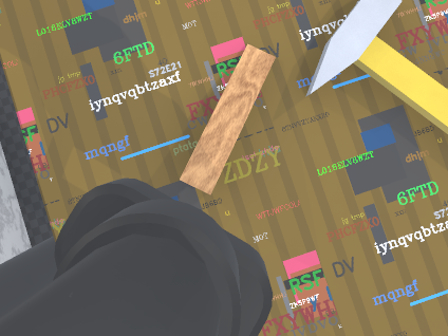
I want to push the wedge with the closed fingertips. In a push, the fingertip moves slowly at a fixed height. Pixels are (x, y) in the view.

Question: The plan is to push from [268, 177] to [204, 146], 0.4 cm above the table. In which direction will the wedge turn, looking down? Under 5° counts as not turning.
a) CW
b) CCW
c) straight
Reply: a
